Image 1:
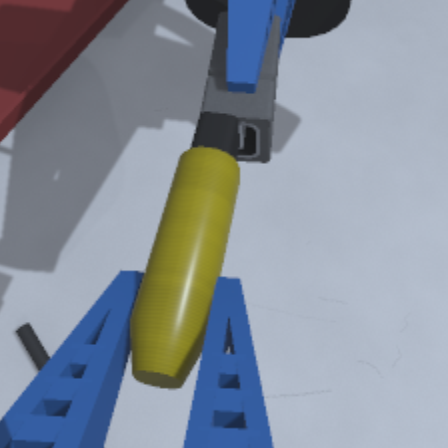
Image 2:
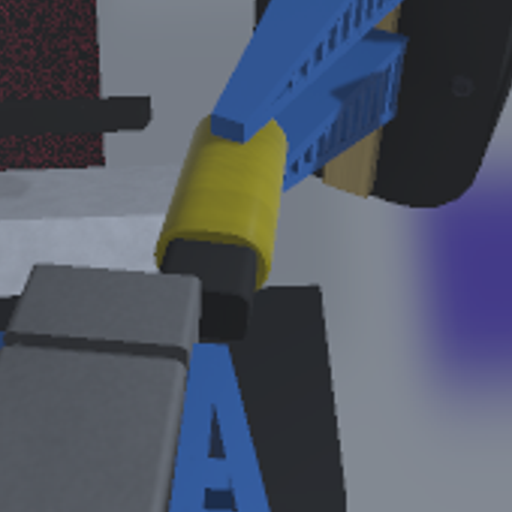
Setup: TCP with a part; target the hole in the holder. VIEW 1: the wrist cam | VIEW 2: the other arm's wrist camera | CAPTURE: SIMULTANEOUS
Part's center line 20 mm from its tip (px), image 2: [224, 208]
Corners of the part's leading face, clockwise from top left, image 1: [199, 109], [239, 114], [240, 149], [203, 144]
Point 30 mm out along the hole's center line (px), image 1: [216, 289]
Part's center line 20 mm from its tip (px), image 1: [195, 227]
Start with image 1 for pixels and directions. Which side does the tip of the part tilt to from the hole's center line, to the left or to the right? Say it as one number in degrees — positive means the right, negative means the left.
4
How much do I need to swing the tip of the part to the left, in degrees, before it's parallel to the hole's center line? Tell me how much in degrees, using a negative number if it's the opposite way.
4
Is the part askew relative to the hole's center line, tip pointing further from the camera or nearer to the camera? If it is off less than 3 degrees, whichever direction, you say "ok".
ok
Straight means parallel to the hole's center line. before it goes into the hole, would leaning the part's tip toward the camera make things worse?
no
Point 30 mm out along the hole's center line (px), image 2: [163, 149]
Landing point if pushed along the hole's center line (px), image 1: [222, 116]
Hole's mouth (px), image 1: [236, 140]
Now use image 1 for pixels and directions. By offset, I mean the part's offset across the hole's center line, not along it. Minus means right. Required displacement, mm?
-3.5 mm
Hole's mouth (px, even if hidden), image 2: [118, 314]
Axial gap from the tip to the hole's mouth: 3.2 mm
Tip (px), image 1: [220, 130]
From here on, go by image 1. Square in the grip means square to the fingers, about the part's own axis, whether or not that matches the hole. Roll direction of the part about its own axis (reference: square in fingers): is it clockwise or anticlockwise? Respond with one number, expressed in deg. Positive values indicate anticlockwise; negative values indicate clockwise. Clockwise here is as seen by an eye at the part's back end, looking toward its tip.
0
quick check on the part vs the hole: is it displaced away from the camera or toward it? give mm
toward the camera, 8.5 mm
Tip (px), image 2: [199, 314]
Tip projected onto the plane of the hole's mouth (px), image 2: [196, 336]
